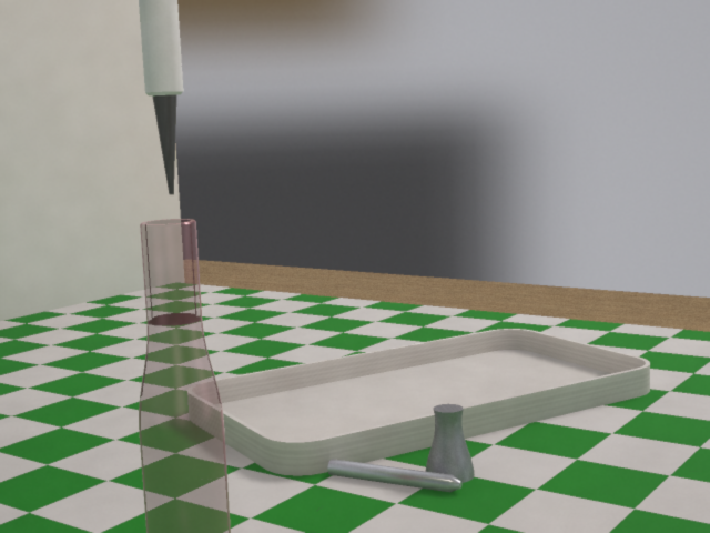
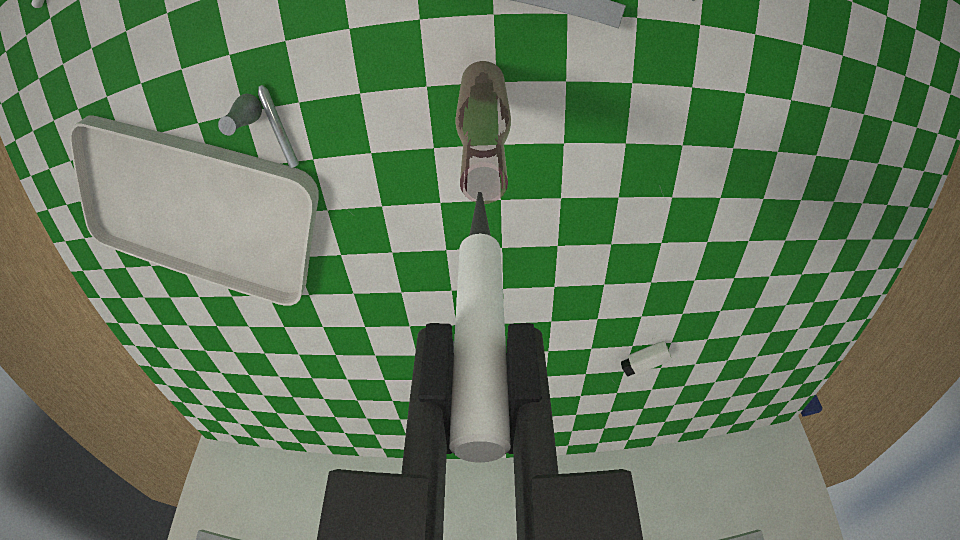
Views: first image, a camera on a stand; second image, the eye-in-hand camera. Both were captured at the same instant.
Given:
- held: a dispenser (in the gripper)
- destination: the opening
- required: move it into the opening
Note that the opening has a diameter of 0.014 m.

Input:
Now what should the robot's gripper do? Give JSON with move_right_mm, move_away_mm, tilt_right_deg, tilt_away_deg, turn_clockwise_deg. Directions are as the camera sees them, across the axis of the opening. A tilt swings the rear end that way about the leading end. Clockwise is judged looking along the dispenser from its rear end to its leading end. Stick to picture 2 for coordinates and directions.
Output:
{"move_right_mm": 1.4, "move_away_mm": 0.9, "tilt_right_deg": 0, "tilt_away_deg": 0, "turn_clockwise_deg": 0}

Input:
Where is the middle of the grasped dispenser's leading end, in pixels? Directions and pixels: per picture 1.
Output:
[171, 194]

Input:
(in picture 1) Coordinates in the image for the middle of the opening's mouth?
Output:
[167, 221]

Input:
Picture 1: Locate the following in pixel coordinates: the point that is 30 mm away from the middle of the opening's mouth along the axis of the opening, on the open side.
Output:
[161, 124]

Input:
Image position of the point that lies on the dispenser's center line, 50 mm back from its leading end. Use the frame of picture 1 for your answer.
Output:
[160, 29]

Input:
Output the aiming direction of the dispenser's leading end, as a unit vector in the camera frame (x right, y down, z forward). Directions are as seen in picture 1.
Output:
[0.04, 0.99, 0.16]

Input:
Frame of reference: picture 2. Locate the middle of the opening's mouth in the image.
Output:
[483, 184]

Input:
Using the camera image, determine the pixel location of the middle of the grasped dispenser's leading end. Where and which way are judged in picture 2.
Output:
[479, 193]

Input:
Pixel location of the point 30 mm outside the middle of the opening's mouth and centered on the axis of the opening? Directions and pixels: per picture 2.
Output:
[484, 233]

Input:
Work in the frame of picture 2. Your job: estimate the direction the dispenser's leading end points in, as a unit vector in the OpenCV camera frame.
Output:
[0.00, -0.65, 0.76]

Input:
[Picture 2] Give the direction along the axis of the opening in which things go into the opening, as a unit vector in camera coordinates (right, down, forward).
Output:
[0.00, -0.65, 0.76]

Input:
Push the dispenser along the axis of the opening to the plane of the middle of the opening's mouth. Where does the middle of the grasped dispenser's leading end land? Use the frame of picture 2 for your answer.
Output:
[480, 181]

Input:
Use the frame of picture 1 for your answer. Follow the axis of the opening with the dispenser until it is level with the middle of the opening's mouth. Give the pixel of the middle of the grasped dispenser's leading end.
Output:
[173, 221]

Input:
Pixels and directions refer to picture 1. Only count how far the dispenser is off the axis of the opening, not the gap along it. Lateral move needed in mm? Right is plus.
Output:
-1.6 mm

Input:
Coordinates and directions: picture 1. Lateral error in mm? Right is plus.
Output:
1.6 mm
